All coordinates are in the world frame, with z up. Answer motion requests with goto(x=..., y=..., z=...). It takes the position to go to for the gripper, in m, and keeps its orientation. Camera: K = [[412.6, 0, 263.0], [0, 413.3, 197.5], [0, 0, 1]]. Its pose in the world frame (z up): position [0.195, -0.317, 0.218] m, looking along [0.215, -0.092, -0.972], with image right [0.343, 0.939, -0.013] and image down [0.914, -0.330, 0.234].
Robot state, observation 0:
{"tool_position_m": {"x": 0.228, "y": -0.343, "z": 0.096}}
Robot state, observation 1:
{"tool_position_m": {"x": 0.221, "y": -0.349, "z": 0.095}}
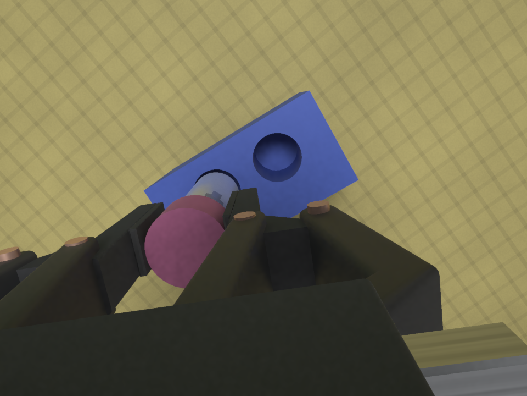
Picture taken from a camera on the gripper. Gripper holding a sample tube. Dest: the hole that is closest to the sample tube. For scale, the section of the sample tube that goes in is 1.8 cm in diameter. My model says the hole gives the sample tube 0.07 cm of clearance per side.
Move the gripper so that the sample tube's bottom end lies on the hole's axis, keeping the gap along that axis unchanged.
goto(x=0.221, y=-0.349, z=0.095)
